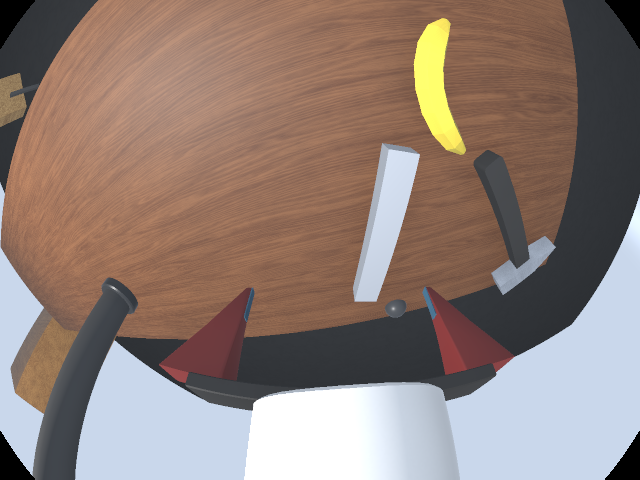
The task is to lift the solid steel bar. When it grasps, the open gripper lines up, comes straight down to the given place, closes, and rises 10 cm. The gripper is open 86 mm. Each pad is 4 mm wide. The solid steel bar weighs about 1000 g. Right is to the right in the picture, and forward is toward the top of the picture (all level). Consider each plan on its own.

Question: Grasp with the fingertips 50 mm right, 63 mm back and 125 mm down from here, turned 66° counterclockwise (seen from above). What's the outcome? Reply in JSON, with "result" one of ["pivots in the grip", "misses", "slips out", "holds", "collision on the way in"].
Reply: {"result": "collision on the way in"}

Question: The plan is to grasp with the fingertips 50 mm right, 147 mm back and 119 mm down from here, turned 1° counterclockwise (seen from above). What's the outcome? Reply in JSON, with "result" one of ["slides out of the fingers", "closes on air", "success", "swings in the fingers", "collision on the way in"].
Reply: {"result": "swings in the fingers"}

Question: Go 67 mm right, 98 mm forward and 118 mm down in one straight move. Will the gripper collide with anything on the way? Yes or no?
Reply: No

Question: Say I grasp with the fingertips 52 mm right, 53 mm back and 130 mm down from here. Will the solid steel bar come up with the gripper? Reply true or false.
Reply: true

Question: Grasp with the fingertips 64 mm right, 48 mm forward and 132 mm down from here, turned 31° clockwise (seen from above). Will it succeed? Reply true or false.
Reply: false

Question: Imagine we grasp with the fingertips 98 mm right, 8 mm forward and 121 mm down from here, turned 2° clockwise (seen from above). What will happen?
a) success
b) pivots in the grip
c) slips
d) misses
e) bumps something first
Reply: e
